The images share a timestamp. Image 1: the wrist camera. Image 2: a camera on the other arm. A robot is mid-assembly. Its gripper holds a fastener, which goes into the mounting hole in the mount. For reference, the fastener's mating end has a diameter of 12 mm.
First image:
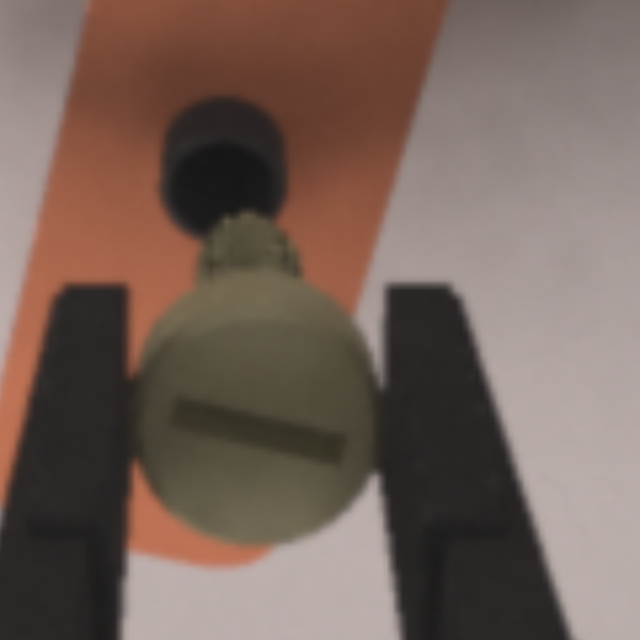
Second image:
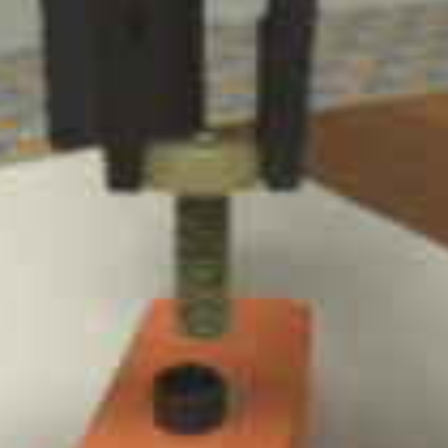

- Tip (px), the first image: [248, 265]
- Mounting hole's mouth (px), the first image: [223, 190]
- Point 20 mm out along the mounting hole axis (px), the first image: [221, 287]
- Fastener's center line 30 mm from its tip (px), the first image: [255, 387]
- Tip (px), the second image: [202, 336]
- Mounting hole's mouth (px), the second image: [188, 379]
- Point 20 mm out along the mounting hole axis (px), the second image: [187, 291]
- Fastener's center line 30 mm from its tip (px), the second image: [202, 187]
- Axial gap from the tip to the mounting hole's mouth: 11.4 mm
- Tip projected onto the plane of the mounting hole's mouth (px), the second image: [203, 385]
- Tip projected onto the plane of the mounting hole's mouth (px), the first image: [247, 212]
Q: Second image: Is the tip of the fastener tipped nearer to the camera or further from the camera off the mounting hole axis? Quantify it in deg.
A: Nearer, 10.9°
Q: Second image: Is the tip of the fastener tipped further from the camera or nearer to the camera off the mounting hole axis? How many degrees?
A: Nearer, 10.9°
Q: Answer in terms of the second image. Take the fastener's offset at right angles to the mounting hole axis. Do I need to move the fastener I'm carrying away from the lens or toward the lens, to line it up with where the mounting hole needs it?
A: I need to move it away from the lens.
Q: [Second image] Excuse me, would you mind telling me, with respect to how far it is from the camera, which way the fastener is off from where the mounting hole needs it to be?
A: Too near the camera
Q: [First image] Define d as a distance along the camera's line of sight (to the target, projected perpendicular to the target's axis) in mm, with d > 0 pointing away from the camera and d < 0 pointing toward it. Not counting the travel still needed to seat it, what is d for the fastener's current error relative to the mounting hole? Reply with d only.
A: 2.8
